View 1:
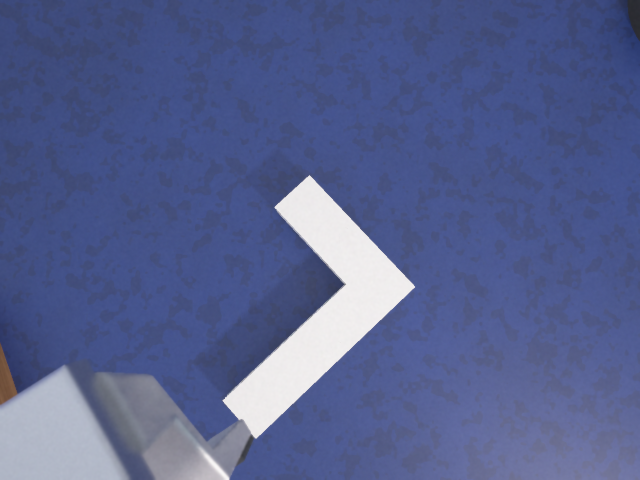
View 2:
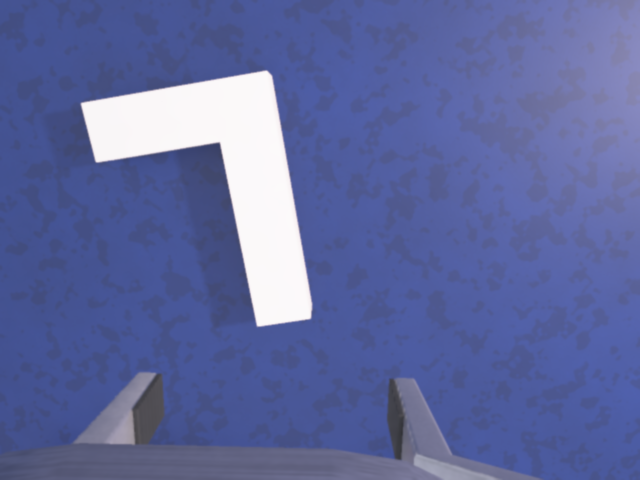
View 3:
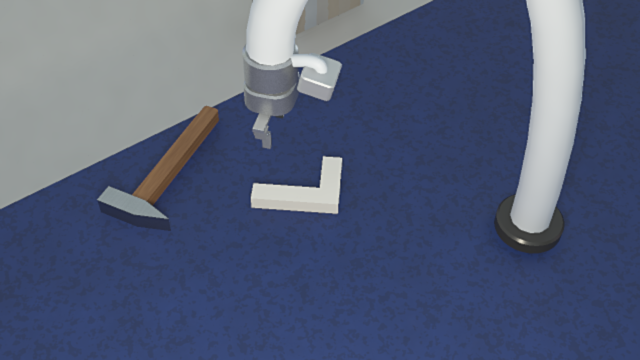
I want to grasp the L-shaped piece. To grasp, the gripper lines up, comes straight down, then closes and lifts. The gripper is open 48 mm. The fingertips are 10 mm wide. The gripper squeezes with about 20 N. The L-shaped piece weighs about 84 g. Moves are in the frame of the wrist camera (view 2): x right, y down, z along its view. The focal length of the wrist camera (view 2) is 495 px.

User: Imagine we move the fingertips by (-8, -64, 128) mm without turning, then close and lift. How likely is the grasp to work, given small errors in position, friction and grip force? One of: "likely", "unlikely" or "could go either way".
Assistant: could go either way
